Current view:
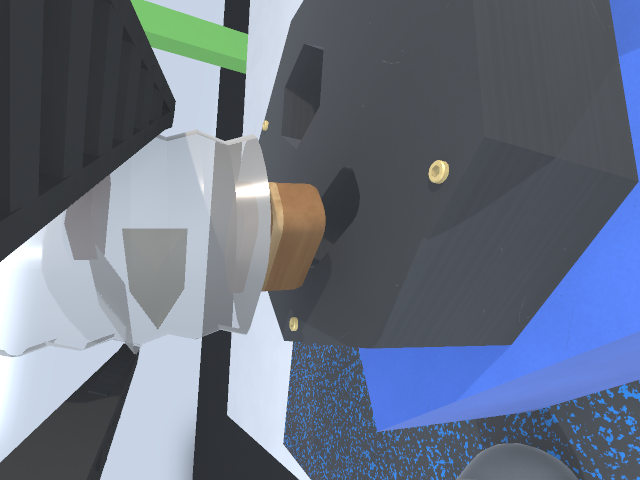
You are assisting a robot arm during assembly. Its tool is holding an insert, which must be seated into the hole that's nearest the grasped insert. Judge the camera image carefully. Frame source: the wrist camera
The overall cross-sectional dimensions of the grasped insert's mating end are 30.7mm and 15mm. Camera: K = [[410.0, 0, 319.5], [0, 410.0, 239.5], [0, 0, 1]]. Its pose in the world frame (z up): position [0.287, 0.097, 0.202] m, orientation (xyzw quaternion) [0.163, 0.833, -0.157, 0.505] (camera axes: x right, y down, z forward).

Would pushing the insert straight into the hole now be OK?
No. Tilt the insert's back end 6.7° toward the top of the picture and 4.8° to the near side, pivoting on its tip. Roll it 6.4° clockwise, as seen from its back end. Move the insert 6 mm toward the top of the picture and 1 mm to the far side. Then slide it straight in.
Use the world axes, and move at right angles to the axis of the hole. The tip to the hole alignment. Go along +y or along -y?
-y
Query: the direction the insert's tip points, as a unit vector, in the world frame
[-0.13, -0.06, -0.99]
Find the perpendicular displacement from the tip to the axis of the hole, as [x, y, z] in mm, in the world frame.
[-1.9, -5.7, 0.0]
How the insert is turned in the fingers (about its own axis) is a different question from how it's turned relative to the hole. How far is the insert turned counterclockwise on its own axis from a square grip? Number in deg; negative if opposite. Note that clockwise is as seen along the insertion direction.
-24.0
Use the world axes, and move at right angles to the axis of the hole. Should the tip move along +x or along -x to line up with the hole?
-x
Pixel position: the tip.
[305, 239]
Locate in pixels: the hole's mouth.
[327, 219]
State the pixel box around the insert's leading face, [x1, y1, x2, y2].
[290, 187, 325, 286]
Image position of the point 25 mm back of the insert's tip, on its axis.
[205, 241]
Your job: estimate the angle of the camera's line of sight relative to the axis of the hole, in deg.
63.1
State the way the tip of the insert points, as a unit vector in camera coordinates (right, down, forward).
[0.93, -0.01, 0.36]
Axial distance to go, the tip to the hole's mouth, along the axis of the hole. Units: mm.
6 mm
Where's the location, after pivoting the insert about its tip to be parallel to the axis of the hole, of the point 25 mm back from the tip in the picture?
[207, 229]
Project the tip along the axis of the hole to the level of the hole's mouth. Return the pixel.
[327, 241]
